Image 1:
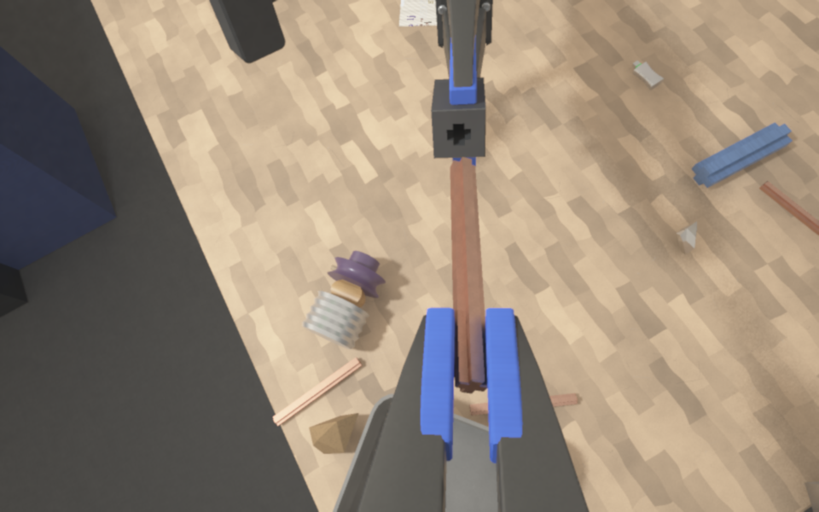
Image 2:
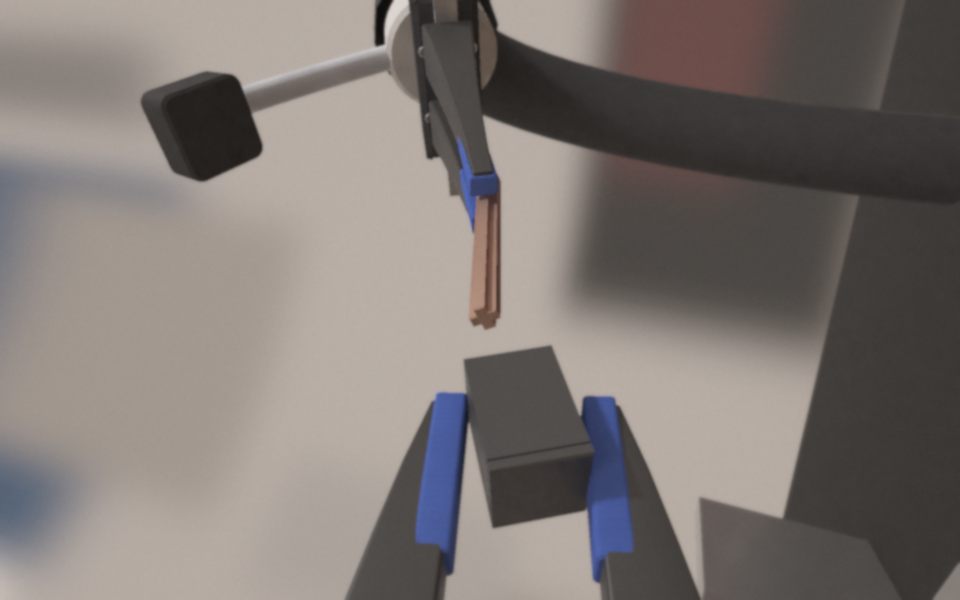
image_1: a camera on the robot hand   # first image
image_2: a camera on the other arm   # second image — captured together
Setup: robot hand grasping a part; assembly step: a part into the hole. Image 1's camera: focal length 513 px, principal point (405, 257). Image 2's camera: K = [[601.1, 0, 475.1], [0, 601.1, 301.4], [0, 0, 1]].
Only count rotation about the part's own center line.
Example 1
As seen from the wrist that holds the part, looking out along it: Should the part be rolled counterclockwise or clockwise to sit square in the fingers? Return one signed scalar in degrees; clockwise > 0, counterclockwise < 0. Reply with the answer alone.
-22
